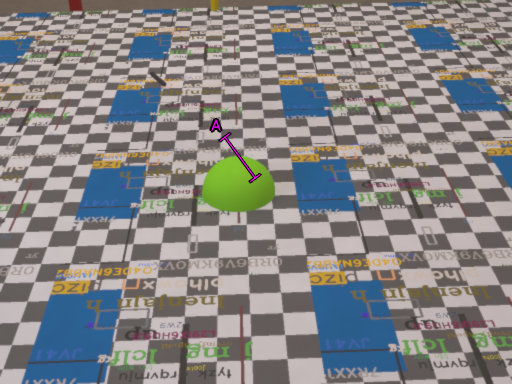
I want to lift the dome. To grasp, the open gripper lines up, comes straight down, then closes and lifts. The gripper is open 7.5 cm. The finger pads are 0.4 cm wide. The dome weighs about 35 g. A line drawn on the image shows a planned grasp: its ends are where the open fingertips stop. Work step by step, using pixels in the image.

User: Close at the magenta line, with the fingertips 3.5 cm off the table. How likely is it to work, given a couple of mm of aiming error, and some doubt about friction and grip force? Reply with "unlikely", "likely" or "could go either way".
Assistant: Open fingertips: (224, 137) and (255, 178)
Way in: clear.
Between the pads: nothing. They close 0.4 cm short of it.
Answer: unlikely
